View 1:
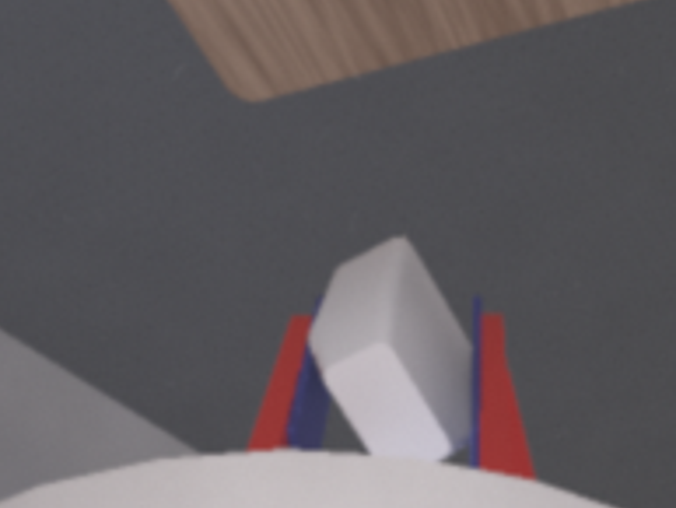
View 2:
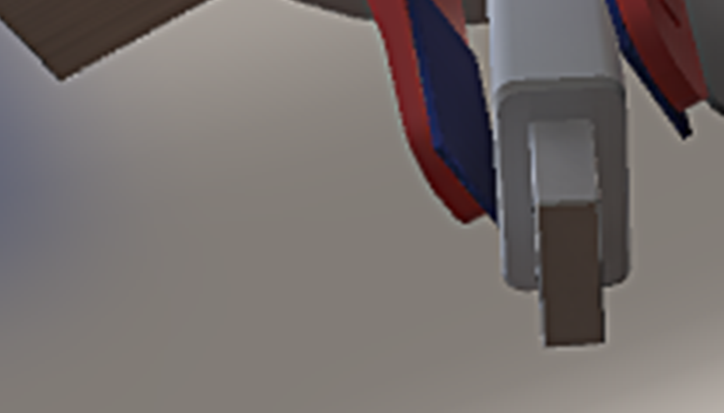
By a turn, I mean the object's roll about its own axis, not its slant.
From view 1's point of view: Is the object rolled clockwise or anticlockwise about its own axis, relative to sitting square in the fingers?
Anticlockwise
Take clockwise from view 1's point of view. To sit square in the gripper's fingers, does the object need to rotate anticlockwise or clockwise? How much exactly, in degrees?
Clockwise, 28.0°
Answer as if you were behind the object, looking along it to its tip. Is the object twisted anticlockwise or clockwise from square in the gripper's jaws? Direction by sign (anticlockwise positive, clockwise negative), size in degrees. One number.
+28.0
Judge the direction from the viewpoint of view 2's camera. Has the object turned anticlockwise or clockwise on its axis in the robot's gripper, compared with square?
Clockwise
